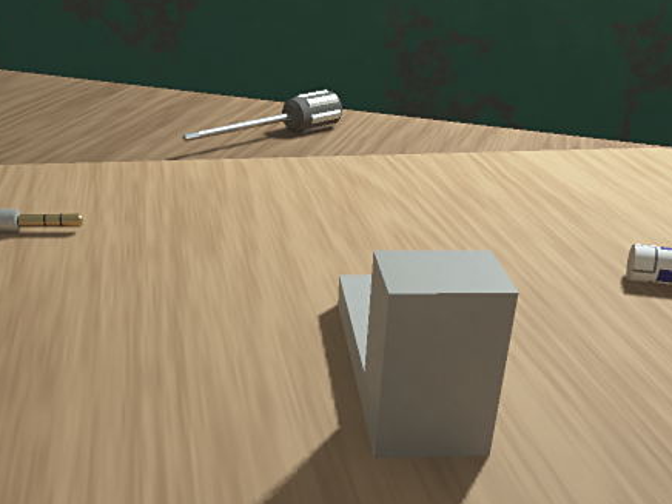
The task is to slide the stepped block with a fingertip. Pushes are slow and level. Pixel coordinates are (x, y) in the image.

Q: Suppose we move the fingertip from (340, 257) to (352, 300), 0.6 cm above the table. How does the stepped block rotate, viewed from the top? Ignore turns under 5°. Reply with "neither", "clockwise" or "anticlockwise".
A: neither
